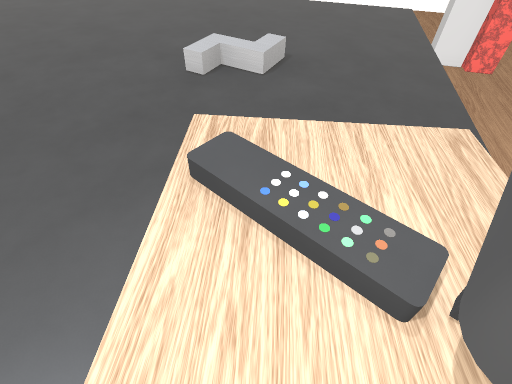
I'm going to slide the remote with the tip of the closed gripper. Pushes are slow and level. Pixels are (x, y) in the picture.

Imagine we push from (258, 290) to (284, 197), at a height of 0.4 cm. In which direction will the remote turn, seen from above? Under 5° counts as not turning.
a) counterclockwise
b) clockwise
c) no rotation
b
